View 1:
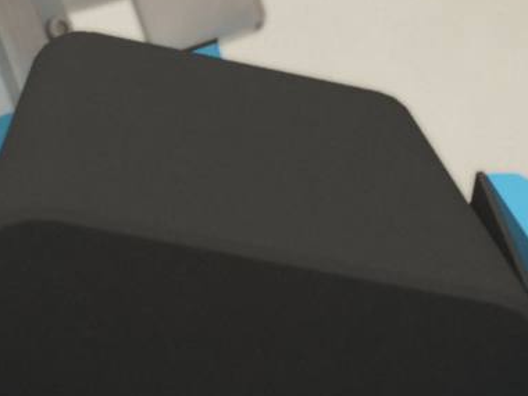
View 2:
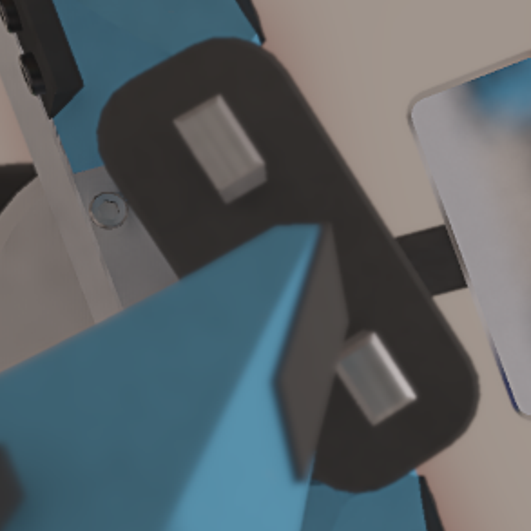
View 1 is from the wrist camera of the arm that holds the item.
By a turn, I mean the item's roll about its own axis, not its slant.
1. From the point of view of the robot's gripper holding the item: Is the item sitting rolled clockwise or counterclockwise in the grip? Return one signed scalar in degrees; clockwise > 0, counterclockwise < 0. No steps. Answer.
12.8
